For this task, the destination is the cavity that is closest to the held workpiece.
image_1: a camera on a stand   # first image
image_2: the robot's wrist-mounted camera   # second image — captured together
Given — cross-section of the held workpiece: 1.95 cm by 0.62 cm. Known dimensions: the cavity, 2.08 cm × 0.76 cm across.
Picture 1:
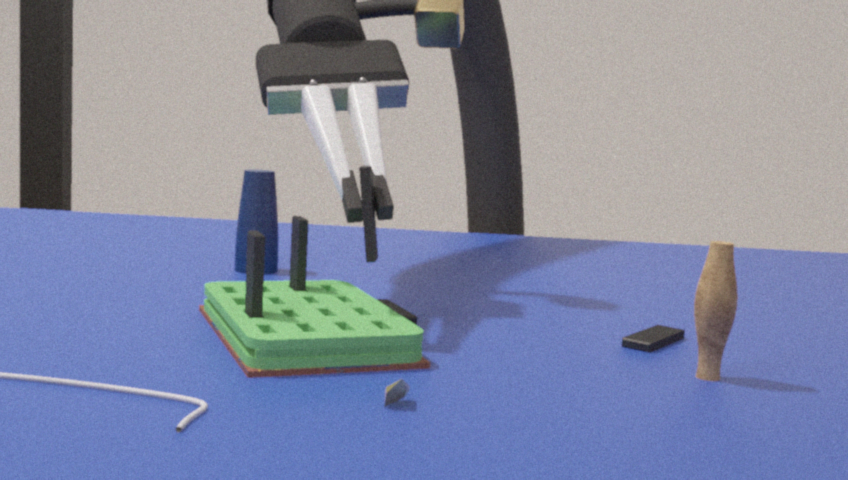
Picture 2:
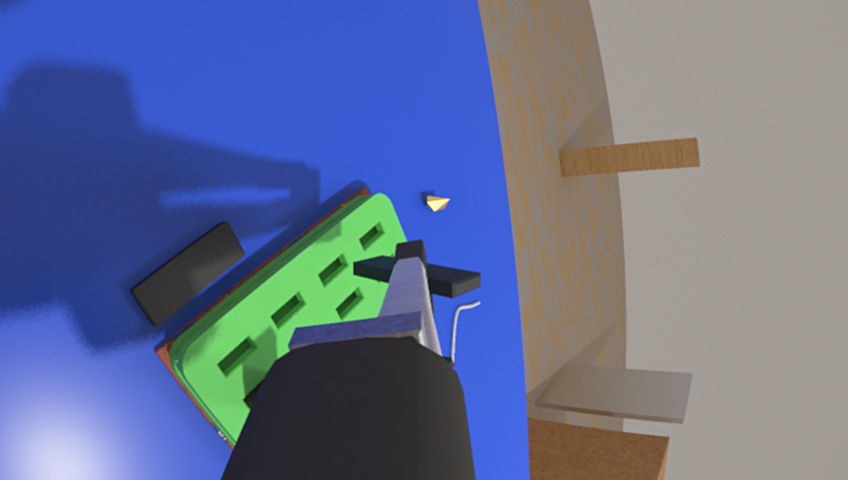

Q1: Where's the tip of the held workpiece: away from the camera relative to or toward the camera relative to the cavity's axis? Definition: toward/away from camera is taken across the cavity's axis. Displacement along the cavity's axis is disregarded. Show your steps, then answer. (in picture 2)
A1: Picture 2: tip at (366, 264), cavity at (334, 269)
Picture 1: tip at (372, 260), cavity at (362, 310)
Let g be the gap along the axis, d the offset away from picture 2's camera, and s the offset downward in picture 2
s ≈ -2.9 mm
In picture 2 it looks 15.4 mm out along the axis: 0.66 g + 0.75 d + 0.01 s = 15.4
In picture 1 it looks 30.3 mm out along the axis: 0.98 g - 0.21 d + 0.06 s = 30.3
Solving: g = 29.9 mm, d = -5.7 mm
Answer: toward
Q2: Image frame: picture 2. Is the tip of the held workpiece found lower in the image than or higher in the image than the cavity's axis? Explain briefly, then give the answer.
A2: Tip at (366, 264), cavity at (334, 269)
Gap along the axis ≈ 30.0 mm
Pushed straight in, it lands at (325, 263)
Its miss has a component of 5.5 px up in the image
Scale that way ≈ 1.91 px/mm
Offset = 5.5 / 1.91 = 2.9 mm
Answer: higher
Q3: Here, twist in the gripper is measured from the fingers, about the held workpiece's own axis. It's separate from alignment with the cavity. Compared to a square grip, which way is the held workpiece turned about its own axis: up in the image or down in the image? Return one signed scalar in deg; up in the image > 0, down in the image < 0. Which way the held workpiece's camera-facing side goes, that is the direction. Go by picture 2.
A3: 14
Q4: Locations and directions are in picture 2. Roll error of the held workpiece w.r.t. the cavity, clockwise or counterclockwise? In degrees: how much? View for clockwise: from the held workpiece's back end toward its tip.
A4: 23 degrees clockwise
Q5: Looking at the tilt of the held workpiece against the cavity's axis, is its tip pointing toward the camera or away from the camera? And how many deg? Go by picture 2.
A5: 1 degree away
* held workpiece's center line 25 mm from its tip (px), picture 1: (369, 219)
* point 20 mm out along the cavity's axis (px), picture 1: (364, 278)
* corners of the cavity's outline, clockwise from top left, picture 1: (351, 307), (363, 306), (374, 314), (361, 314)
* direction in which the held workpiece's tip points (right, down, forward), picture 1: [0.07, 0.99, 0.09]
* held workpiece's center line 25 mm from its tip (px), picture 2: (406, 272)
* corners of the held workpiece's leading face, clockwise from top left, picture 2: (352, 263), (379, 256), (380, 265), (353, 272)
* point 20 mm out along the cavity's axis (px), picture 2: (360, 270)
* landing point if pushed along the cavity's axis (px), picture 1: (369, 309)
